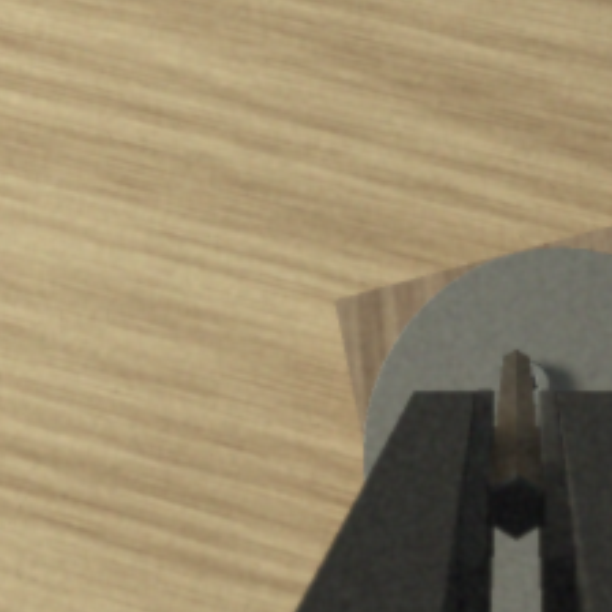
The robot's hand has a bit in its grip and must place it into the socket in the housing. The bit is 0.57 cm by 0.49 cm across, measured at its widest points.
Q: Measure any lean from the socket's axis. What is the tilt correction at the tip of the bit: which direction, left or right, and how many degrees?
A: Right, 2°
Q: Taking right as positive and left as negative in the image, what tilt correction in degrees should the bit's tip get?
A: 2°
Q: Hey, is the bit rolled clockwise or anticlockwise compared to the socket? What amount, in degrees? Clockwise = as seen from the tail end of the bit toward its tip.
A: Unclear from this view: somewhere between 27° clockwise and 4° anticlockwise. A closer look or another angle would help.
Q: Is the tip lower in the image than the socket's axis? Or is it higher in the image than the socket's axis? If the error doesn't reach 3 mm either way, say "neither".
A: Higher
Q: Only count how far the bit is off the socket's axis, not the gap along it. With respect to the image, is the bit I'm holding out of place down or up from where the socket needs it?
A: up
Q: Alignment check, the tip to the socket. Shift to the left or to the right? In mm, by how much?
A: 1.1 mm right
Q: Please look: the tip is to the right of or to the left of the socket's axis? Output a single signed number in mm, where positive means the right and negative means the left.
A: -1.1
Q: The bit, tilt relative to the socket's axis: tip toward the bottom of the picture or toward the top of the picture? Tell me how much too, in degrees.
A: 5° up
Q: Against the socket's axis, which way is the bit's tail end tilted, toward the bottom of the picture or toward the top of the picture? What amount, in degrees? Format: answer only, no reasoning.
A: 5° down
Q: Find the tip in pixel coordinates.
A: [516, 364]
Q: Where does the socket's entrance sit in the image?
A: [526, 385]
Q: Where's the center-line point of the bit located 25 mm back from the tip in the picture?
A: [516, 393]
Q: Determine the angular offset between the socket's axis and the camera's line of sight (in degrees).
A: 6
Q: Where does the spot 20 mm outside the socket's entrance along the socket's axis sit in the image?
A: [525, 394]
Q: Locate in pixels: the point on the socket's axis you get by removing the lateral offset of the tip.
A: [522, 420]
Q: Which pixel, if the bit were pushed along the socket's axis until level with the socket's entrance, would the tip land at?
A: [522, 346]
